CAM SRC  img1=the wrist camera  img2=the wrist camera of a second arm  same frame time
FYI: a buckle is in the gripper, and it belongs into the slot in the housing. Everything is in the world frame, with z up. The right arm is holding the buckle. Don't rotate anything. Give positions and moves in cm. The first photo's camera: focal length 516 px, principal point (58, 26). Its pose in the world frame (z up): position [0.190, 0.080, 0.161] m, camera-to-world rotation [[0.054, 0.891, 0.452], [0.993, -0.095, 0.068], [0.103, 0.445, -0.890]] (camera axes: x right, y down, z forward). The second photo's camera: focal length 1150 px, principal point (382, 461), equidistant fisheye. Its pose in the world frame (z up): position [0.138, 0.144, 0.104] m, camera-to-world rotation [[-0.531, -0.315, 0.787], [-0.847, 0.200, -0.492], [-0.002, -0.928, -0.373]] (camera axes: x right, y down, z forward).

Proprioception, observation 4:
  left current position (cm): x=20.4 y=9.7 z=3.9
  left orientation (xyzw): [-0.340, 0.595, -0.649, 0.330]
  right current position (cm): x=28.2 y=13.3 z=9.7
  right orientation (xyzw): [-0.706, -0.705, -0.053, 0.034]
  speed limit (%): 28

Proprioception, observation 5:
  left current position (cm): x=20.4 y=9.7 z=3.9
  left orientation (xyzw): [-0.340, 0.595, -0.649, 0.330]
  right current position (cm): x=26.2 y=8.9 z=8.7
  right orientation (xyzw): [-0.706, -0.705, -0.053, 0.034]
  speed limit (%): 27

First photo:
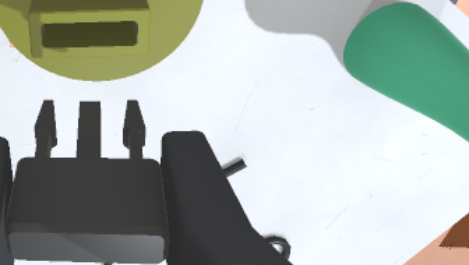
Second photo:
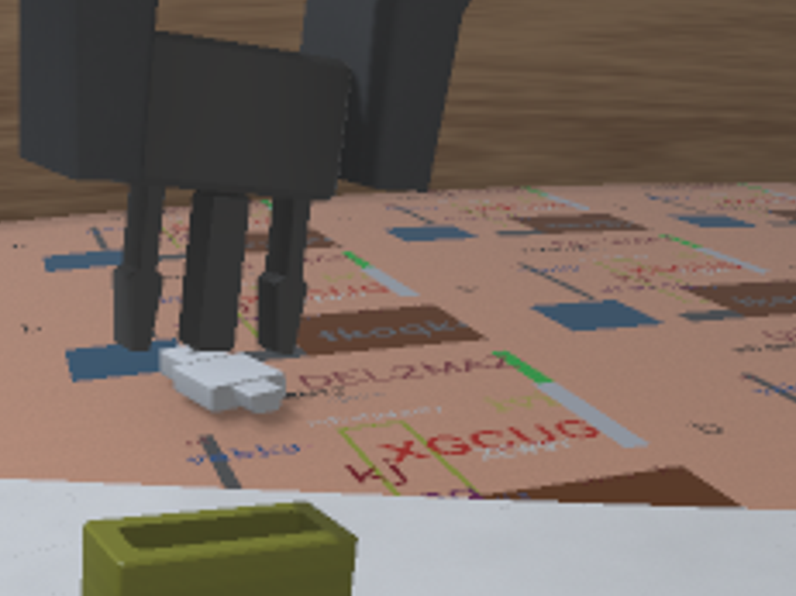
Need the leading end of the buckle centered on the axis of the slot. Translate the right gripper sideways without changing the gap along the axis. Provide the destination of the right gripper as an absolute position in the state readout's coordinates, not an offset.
x=25.3 y=8.9 z=8.7
